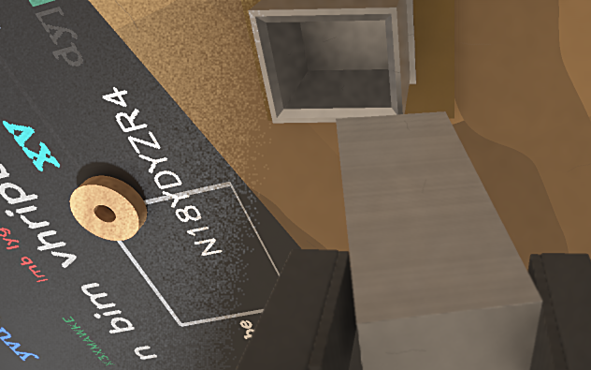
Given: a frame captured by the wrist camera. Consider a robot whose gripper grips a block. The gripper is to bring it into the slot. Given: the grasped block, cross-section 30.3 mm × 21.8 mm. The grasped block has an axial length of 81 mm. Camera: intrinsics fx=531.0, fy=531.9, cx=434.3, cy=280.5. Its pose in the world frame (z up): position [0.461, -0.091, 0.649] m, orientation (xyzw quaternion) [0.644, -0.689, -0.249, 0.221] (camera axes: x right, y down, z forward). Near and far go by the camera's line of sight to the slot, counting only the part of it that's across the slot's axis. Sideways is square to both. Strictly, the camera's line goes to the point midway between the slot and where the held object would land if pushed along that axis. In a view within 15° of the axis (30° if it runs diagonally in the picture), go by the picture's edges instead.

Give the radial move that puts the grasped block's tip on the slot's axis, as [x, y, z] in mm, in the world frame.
[20.8, 16.1, 0.0]

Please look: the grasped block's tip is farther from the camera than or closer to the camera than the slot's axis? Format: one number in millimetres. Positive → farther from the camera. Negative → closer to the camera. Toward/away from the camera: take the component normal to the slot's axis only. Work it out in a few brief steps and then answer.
Tip at [393, 151], slot at [330, 69]
Gap along the axis ≈ 10.9 mm
Pushed straight in, it lands at [395, 135]
Its miss has a component of 38.2 px farther from the camera
Scale that way ≈ 3.28 px/mm
Offset = 38.2 / 3.28 = 11.6 mm
Answer: 11.6

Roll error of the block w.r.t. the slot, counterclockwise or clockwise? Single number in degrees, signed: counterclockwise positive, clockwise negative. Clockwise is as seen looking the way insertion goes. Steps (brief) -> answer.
Across its tip, its midline runs from [340, 155] to [444, 147]
Matched to the slot, that would run from [340, 157] to [444, 146]
So it's rolled about 2° clockwise
Answer: -2

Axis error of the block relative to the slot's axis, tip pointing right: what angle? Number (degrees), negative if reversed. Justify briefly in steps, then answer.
Tip at [393, 151]
50 mm back along its center line: [421, 253]
If it were straight, that would be at [375, 253]
The difference has a component of 43.1 px right
At about 4.59 px/mm, that's 43.1 / 4.59 = 9.4 mm
Its rear end leans asin(9.4 / 50) = 11° that way, so its tip points left
Answer: -11

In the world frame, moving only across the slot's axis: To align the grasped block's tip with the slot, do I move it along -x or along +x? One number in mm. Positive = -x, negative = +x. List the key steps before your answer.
Move right ≈ -23.6 mm, along [-0.44, -0.90, 0.00]
Move farther from the camera ≈ -11.7 mm, along [-0.90, 0.44, 0.00]
x: -23.6 × -0.44 + -11.7 × -0.9 = 20.9 mm
Answer: -20.9

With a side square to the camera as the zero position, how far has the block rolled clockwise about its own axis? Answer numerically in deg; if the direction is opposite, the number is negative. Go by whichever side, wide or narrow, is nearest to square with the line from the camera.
12

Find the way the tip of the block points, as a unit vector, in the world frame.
[0.02, 0.20, -0.98]

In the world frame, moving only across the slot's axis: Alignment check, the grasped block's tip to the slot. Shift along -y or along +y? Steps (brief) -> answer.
Move right ≈ -23.6 mm, along [-0.44, -0.90, 0.00]
Move farther from the camera ≈ -11.7 mm, along [-0.90, 0.44, 0.00]
y: -23.6 × -0.9 + -11.7 × 0.44 = 16.1 mm
Answer: +y

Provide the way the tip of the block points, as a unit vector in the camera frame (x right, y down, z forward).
[-0.18, -0.63, 0.76]

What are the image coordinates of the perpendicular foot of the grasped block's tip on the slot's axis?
[323, 82]
